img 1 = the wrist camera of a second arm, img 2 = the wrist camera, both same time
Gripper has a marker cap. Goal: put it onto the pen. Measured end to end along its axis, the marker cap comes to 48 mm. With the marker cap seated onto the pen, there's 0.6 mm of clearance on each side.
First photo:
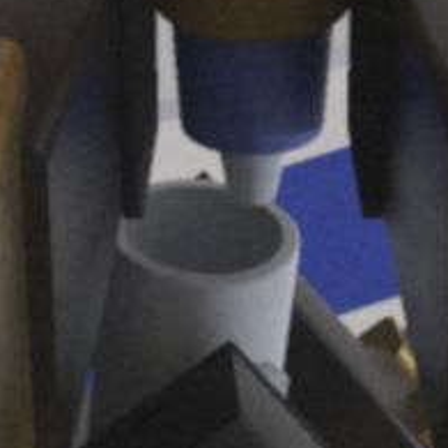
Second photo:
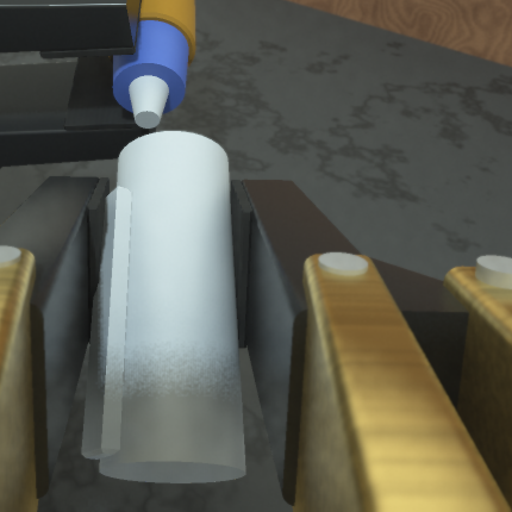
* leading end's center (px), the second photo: x=173, y=162
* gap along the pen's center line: 6.0 mm
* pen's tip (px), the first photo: x=252, y=193
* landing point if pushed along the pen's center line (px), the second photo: x=173, y=136
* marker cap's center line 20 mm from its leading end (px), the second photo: x=172, y=271
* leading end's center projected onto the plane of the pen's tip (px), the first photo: x=203, y=171
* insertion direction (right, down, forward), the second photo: [0.03, -0.76, 0.65]
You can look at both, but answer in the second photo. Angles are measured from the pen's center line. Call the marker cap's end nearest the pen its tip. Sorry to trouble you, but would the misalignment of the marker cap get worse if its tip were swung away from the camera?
No
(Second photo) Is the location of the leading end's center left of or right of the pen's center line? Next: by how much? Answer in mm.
4.6 mm right
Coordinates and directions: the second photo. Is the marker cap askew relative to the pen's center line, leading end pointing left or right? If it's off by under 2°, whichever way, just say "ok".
ok
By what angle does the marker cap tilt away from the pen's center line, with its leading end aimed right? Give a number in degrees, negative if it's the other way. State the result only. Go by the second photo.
-1
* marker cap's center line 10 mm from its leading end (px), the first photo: x=193, y=317
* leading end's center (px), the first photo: x=203, y=227
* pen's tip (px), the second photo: x=147, y=119
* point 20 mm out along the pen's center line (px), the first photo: x=251, y=380
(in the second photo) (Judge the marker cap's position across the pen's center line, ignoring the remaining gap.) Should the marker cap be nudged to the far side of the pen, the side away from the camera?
No
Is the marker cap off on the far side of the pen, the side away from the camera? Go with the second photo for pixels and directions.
Yes
